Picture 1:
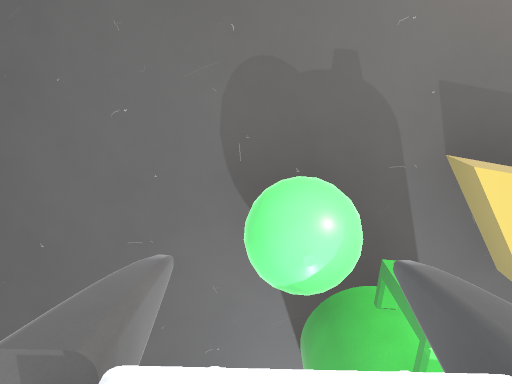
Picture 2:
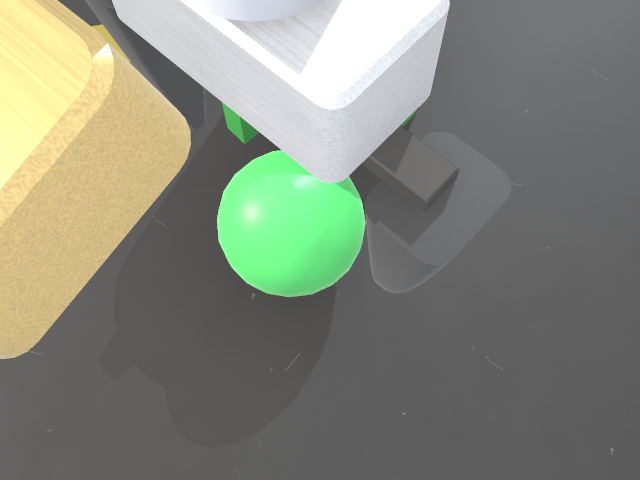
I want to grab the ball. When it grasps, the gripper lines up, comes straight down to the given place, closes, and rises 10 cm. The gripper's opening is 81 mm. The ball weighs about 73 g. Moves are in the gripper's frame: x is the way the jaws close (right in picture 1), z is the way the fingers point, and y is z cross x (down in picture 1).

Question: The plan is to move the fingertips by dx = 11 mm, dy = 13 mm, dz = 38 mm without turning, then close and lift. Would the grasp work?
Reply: No

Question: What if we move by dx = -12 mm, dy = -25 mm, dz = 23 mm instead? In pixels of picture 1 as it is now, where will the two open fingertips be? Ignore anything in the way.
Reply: (153, 179) and (352, 184)

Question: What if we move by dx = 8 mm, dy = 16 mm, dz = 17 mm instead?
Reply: (201, 279) and (395, 284)
